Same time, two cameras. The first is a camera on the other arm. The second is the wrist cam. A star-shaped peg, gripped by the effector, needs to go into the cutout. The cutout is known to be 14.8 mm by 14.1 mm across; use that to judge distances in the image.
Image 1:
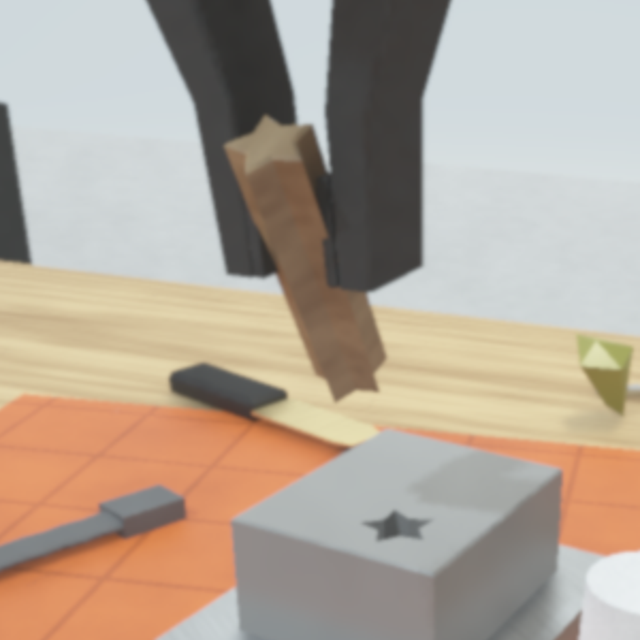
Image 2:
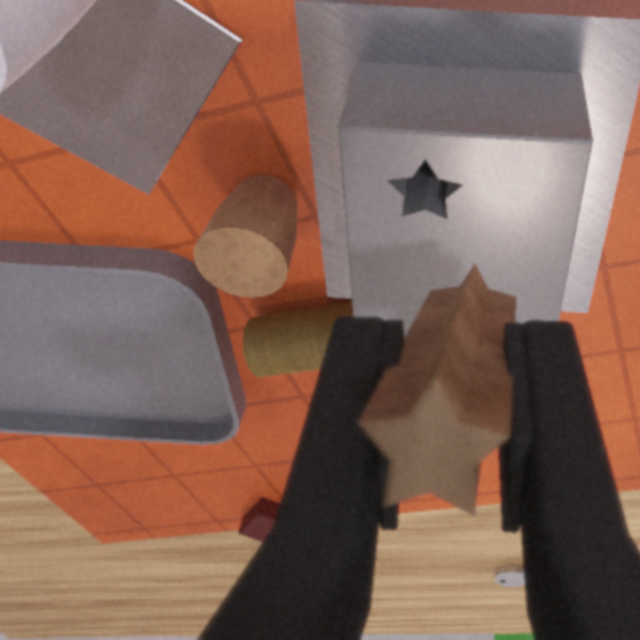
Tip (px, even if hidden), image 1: [353, 377]
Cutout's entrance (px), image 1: [397, 526]
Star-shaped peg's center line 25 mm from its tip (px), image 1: [318, 279]
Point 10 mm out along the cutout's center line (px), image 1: [397, 480]
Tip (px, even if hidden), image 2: [472, 306]
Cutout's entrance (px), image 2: [425, 192]
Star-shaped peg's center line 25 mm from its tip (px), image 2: [459, 355]
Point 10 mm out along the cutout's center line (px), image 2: [420, 225]
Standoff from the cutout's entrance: 29 mm
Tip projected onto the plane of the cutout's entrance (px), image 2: [477, 200]
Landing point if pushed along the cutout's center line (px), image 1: [357, 512]
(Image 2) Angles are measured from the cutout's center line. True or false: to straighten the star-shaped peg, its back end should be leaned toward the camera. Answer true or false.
false
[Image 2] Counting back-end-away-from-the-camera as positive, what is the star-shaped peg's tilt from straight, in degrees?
-30.1 degrees
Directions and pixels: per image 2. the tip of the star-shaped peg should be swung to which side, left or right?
left
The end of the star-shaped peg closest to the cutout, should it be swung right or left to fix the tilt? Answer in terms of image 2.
It should be swung left.
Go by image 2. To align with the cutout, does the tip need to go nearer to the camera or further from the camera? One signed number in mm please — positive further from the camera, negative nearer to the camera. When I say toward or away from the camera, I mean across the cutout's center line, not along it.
-1
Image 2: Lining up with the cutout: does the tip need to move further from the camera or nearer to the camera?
Nearer
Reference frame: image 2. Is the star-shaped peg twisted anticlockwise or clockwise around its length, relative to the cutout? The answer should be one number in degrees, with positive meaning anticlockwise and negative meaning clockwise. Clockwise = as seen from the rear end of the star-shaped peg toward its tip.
1.4
